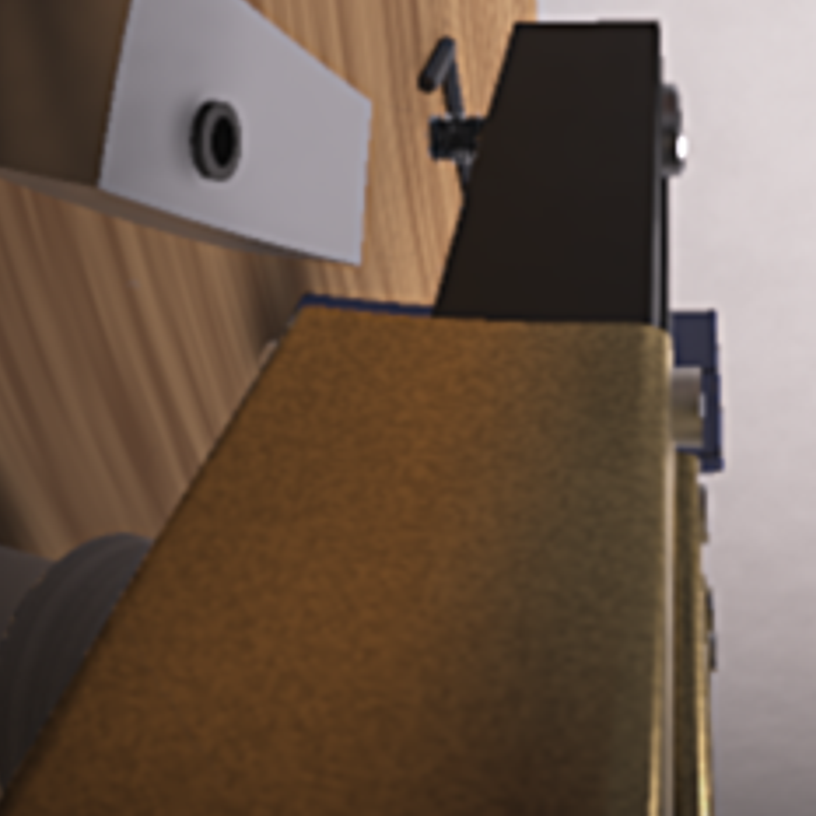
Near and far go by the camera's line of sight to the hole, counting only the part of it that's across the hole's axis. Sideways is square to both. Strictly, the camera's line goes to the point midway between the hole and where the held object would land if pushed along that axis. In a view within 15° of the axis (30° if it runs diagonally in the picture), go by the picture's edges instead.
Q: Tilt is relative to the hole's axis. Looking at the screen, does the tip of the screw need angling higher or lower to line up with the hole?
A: Higher

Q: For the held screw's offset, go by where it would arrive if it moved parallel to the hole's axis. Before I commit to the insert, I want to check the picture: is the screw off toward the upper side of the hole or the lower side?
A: It's off toward the upper side in the picture.

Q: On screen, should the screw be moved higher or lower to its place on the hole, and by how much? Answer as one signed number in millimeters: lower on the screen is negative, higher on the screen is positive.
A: -2 mm
